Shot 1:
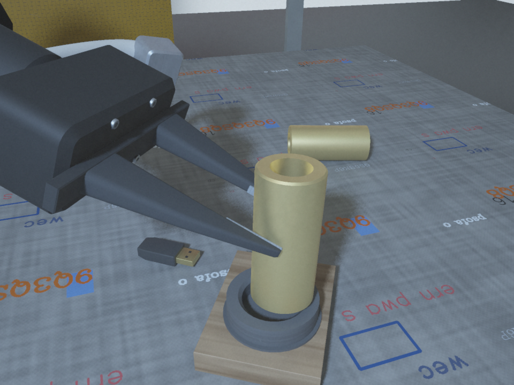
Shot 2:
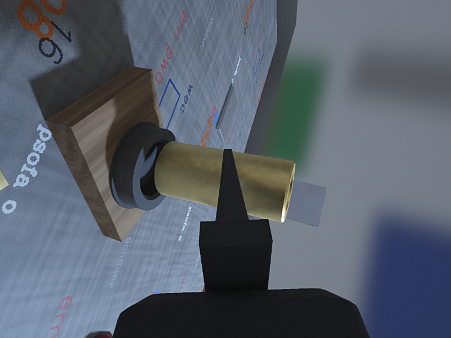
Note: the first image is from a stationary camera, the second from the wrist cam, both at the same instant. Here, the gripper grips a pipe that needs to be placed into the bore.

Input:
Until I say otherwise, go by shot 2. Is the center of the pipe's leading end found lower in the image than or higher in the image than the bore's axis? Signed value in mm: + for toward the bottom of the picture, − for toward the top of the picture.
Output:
-2.8

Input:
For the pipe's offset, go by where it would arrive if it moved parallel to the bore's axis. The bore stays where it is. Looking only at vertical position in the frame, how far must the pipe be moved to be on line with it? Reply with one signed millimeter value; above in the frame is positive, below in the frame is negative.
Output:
-2.8 mm

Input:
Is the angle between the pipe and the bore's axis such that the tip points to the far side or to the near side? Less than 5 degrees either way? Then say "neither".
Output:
neither

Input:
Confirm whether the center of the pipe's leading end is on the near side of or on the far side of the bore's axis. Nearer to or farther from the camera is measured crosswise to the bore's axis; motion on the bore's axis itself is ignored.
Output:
far side

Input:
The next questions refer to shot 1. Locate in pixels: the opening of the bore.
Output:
(272, 295)

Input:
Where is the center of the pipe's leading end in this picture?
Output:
(281, 291)

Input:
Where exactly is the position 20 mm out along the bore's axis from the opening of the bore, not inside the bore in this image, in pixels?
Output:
(274, 266)

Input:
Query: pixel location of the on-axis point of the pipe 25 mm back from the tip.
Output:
(284, 252)

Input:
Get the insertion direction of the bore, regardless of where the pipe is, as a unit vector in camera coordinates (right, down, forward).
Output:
[-0.01, 0.85, 0.52]

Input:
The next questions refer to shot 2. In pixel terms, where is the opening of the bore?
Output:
(158, 170)

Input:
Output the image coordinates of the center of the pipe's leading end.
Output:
(169, 168)

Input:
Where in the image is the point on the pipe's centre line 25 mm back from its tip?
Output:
(207, 175)

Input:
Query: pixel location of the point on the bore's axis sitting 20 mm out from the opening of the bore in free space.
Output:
(189, 178)

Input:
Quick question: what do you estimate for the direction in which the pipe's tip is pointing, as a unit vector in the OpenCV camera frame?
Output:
[-0.94, -0.17, 0.30]

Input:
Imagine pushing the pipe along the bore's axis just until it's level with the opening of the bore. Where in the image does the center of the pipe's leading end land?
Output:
(163, 166)

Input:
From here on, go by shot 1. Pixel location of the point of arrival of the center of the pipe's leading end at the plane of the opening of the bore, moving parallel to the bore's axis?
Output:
(281, 298)
